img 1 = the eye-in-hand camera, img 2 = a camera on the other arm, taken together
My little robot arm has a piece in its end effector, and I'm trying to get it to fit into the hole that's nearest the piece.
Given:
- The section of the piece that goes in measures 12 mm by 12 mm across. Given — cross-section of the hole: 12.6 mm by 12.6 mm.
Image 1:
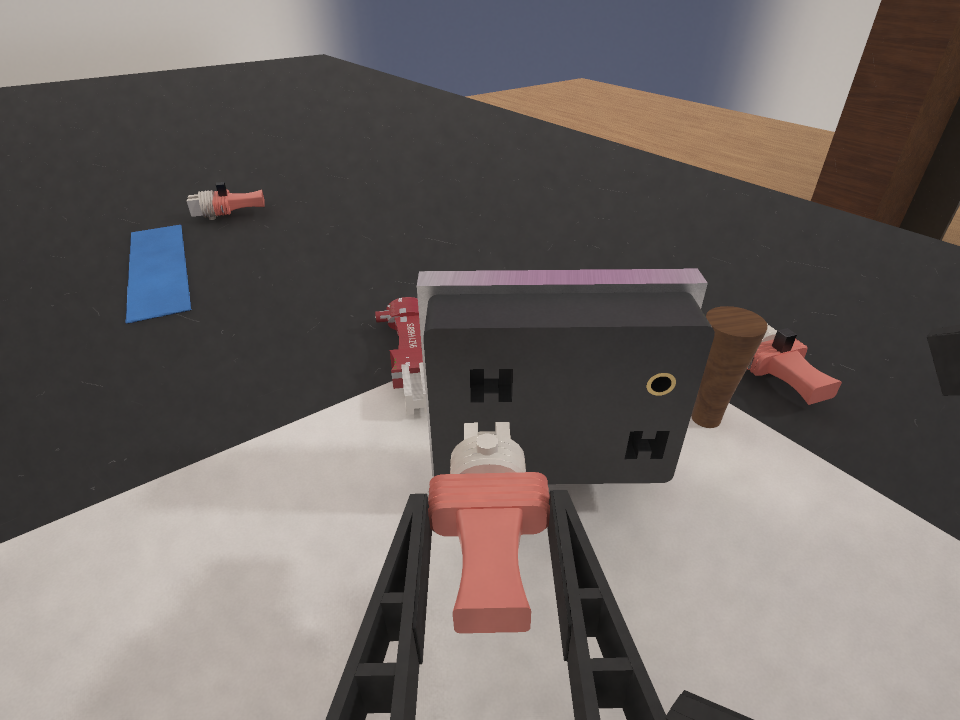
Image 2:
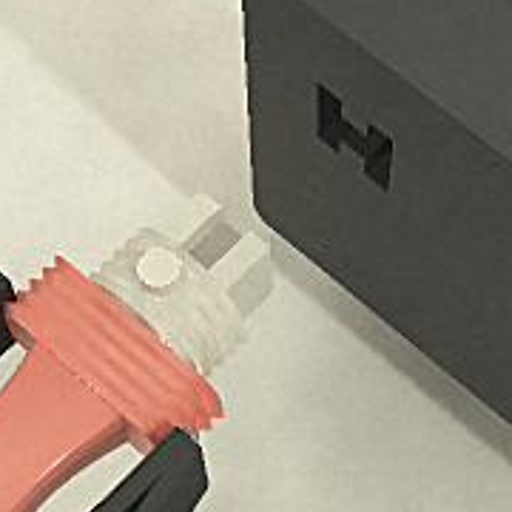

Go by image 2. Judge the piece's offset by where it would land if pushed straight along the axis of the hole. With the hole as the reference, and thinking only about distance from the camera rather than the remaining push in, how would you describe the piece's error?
Further from the camera than the target
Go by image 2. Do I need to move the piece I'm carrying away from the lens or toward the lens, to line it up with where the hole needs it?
I need to move it toward the lens.
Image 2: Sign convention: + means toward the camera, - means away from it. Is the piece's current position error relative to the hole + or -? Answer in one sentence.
The error is -.
